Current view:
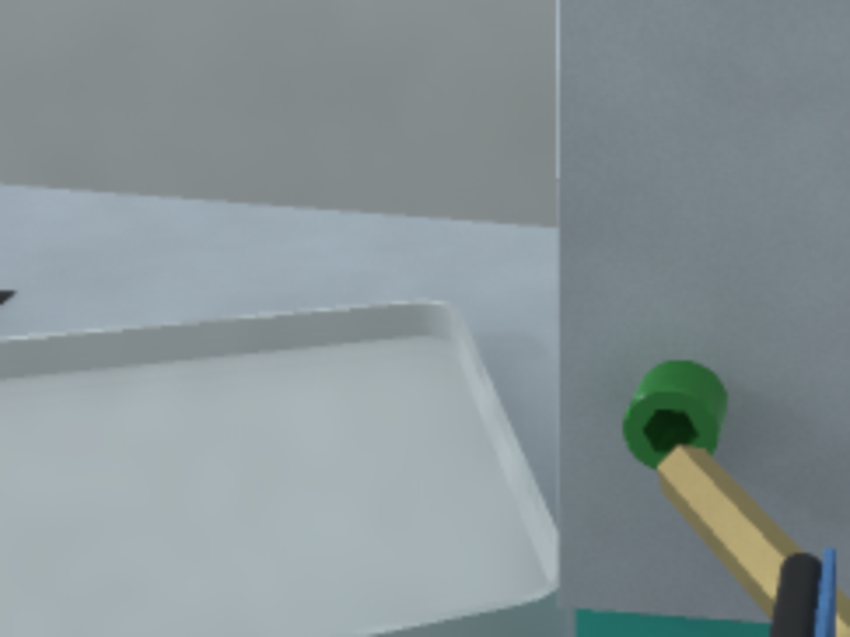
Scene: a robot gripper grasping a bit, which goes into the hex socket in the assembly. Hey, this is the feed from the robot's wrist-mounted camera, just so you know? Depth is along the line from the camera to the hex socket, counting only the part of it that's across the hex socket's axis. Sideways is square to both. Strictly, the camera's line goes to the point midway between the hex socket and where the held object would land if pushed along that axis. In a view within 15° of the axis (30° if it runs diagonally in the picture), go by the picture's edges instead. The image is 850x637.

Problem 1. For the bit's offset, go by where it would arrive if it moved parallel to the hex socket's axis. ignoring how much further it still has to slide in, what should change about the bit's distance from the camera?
make it farther
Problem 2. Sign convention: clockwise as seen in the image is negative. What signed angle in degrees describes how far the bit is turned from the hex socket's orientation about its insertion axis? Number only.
-19
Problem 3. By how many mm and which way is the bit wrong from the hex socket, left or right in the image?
2.9 mm right
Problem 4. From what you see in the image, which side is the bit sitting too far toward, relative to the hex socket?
The right
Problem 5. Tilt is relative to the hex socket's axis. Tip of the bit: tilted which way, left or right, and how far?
31° to the left
